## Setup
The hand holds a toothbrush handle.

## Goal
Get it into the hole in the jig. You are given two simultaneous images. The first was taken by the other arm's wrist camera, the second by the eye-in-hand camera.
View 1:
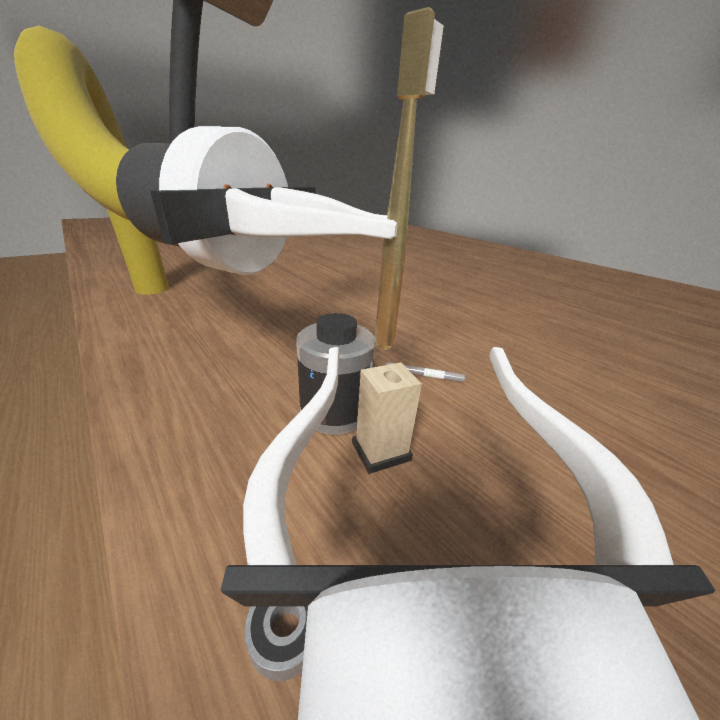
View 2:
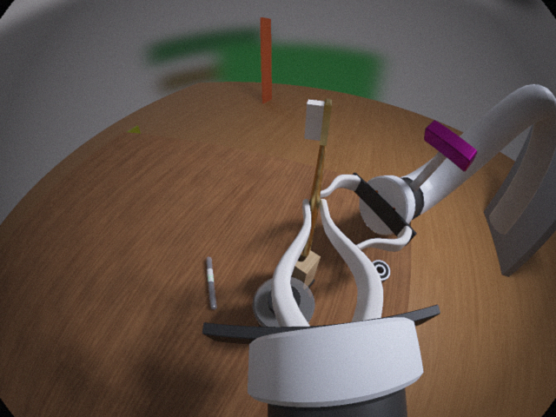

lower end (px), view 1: (383, 347)
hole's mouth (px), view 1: (392, 376)
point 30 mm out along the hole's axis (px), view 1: (397, 334)
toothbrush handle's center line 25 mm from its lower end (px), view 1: (387, 308)
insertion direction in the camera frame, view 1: [-0.05, 0.85, 0.52]
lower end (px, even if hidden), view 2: (305, 253)
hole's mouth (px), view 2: (302, 256)
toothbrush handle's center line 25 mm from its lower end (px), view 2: (308, 238)
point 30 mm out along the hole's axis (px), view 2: (304, 240)
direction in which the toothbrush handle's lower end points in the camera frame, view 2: [0.00, 0.70, 0.71]
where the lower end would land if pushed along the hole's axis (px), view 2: (303, 262)
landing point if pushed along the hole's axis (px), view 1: (380, 373)
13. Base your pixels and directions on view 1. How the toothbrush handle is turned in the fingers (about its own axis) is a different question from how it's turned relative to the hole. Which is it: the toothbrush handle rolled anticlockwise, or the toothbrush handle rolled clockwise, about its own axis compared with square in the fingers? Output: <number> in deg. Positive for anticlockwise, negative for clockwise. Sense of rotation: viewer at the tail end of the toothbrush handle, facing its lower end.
-13
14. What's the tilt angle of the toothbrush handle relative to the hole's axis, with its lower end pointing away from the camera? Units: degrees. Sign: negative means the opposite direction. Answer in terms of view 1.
0
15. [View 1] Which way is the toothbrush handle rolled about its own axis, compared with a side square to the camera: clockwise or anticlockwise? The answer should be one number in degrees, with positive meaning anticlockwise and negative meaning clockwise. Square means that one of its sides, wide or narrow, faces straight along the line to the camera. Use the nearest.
-34
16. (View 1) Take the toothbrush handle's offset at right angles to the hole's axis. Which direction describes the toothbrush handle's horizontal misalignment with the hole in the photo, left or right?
Left
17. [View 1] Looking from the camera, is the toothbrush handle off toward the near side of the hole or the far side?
Far side
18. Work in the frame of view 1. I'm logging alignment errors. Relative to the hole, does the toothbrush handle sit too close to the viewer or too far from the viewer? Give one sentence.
It sits too far from the viewer.
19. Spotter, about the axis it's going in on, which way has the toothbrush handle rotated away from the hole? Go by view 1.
Counterclockwise
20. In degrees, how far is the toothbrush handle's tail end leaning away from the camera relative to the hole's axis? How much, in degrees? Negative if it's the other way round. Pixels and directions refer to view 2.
0
